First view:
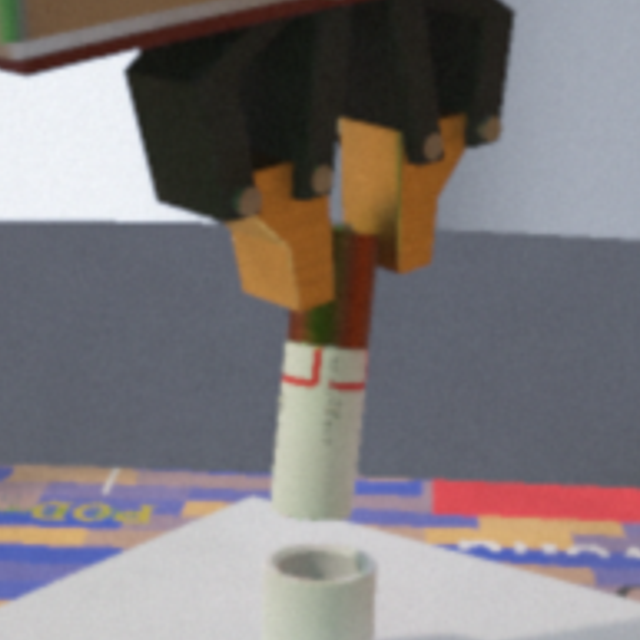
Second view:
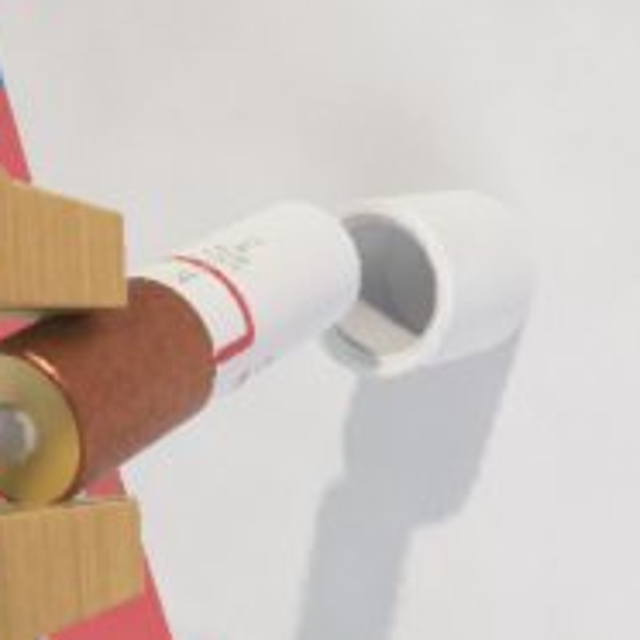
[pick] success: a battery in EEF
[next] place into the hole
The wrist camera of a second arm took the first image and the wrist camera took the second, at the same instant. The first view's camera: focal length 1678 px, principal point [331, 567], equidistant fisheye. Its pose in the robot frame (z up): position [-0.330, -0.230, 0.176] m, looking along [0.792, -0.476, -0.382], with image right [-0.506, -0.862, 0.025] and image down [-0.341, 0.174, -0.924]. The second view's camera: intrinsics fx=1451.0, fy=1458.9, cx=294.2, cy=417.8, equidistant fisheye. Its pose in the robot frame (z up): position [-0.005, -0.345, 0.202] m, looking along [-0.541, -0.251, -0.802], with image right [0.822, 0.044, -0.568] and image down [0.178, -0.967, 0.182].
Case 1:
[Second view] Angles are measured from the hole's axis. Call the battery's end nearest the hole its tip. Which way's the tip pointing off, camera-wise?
Away from the camera.

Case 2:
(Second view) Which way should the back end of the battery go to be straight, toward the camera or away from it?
Away from the camera, by 4°.

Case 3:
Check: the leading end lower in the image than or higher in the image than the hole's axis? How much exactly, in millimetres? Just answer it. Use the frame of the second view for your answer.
Higher, 4.1 mm

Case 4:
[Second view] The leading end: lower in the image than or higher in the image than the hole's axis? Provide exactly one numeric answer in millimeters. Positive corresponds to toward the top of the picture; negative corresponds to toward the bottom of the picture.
+4.1

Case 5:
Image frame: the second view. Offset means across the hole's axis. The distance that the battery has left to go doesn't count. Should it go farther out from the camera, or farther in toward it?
Farther in toward the camera, 1.4 mm.

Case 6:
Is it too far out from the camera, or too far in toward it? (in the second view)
Too far out from the camera, 1.4 mm.

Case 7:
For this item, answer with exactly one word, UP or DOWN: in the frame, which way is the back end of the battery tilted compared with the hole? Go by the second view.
DOWN

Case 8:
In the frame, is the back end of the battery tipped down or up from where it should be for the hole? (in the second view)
down
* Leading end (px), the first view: [310, 513]
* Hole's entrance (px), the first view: [319, 561]
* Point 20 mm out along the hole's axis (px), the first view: [322, 456]
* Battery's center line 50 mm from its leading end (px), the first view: [339, 229]
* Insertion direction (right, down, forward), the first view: [-0.02, 0.92, 0.38]
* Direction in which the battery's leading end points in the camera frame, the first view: [-0.10, 0.97, 0.21]
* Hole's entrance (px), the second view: [372, 290]
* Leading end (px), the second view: [302, 265]
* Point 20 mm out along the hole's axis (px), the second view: [269, 311]
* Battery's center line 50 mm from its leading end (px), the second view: [14, 430]
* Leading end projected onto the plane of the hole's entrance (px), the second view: [355, 256]
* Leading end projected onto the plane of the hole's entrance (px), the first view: [309, 569]

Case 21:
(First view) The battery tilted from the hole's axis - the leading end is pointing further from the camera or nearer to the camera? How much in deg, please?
Nearer, 10 degrees
